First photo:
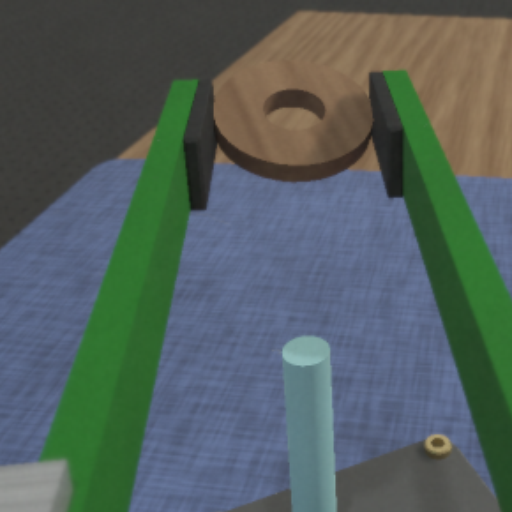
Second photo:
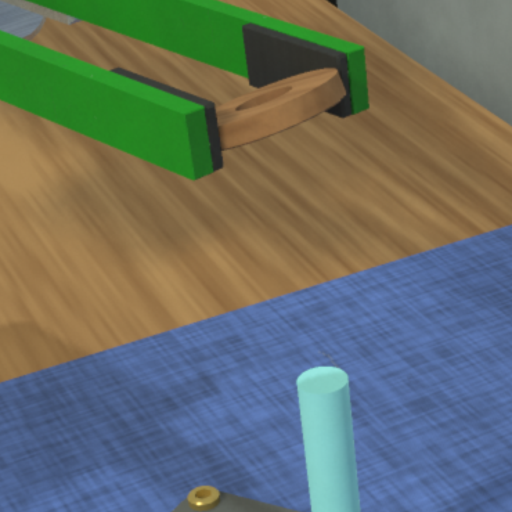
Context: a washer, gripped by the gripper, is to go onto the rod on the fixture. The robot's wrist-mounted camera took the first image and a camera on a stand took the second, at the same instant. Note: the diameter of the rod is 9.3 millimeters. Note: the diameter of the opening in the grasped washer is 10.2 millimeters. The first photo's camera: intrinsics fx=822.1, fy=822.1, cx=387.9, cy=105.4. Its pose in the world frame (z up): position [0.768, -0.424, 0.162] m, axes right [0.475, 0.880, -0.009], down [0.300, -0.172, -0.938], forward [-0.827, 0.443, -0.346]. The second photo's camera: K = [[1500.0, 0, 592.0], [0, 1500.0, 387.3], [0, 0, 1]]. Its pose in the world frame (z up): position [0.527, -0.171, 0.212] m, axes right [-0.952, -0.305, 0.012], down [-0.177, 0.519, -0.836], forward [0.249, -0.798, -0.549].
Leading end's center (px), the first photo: (293, 127)
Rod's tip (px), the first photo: (306, 350)
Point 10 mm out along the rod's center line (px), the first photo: (303, 306)
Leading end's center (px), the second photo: (273, 121)
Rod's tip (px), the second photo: (322, 380)
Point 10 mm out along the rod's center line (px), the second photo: (317, 333)
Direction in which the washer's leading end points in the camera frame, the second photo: [0.32, 0.86, 0.39]
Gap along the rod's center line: 49.1 mm
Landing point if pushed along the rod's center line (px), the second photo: (301, 368)
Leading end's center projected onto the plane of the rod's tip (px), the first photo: (306, 370)
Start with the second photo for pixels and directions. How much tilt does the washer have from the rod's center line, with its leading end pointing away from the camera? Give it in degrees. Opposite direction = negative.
-13
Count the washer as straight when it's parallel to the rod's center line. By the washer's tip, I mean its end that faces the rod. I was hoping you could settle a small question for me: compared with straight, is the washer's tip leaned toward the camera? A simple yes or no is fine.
Yes
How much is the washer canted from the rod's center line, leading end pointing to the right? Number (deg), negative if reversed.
17
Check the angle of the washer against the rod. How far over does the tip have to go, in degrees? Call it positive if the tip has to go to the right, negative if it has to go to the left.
-17°
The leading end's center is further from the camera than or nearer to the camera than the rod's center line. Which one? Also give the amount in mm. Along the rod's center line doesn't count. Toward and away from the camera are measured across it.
Further, 4.7 mm
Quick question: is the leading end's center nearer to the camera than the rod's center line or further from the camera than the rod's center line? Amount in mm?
Further, 4.7 mm
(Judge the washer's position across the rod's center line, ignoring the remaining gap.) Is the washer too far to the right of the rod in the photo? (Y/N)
N
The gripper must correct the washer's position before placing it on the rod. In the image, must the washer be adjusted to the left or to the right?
To the right
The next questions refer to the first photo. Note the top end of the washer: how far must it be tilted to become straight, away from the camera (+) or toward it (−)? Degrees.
21°
